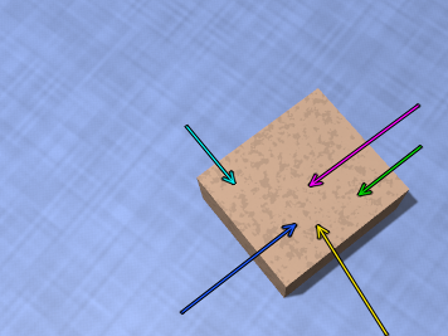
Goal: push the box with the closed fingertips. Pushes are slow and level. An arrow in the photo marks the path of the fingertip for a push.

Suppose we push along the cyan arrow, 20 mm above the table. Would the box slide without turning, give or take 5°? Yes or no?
No

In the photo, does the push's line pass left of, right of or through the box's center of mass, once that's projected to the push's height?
Left of it

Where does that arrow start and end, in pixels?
From [186, 126] to [233, 183]
